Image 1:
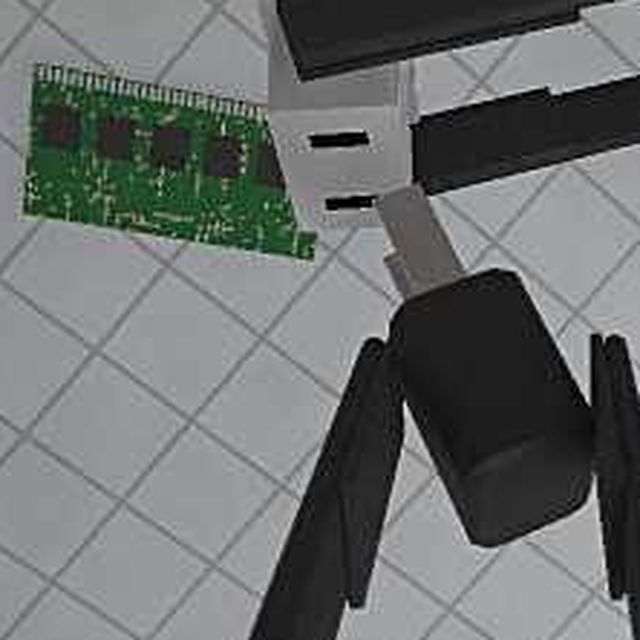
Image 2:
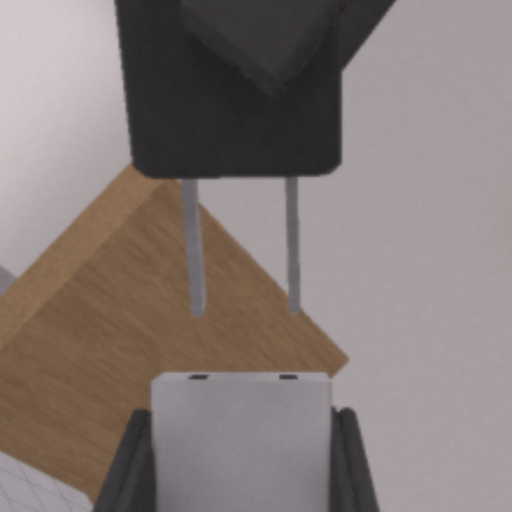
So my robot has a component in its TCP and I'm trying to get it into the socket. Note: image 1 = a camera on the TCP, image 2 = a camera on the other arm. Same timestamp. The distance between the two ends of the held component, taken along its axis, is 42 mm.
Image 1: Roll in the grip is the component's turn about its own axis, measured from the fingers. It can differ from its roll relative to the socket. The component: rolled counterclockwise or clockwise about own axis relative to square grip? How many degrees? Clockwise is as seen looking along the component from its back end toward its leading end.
clockwise, 1°
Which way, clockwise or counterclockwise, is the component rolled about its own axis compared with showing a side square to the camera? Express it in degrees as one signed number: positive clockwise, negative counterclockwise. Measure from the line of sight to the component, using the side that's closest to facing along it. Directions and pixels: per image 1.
+10
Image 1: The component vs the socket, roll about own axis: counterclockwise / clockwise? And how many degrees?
0°
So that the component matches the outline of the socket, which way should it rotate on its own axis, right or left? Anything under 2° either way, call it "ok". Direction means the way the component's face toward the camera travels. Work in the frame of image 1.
ok
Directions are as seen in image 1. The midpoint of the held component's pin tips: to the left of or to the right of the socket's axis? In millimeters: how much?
right, 6.7 mm
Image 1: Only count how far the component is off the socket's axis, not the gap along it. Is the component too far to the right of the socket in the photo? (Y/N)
Y
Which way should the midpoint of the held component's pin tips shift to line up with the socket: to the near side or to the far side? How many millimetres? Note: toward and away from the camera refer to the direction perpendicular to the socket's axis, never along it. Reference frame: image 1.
far side, 1.5 mm
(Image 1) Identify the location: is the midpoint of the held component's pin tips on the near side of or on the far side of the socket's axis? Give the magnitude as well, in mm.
near side, 1.5 mm
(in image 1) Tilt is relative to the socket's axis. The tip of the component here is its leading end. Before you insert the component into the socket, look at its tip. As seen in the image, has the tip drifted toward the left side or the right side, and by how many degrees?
The left side, 19 degrees
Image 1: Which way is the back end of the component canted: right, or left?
It's canted right.
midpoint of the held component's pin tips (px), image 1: [400, 222]
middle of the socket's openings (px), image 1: [346, 172]
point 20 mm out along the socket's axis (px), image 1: [349, 294]
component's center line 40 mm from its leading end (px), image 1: [528, 478]
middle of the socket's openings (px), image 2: [243, 376]
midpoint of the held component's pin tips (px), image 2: [247, 307]
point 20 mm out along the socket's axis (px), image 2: [241, 233]
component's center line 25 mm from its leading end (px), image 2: [236, 111]
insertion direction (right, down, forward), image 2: [-0.01, 0.99, 0.16]
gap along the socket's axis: 9.9 mm
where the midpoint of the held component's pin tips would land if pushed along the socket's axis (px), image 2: [248, 381]
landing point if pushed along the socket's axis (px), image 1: [397, 165]
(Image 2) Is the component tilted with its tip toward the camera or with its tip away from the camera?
It's tilted 19° with its tip away from the camera.
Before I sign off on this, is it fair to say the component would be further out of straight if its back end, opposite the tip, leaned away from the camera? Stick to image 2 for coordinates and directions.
No
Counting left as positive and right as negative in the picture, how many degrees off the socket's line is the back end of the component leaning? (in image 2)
2°
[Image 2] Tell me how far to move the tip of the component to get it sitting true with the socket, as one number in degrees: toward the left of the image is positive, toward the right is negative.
2°
